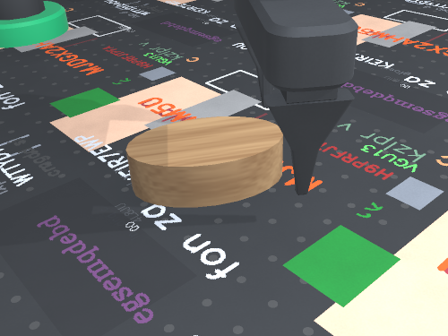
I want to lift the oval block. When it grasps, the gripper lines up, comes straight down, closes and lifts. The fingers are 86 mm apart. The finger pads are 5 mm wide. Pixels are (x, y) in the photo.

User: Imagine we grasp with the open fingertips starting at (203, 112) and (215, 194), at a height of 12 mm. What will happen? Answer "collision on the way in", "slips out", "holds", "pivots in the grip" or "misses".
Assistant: holds
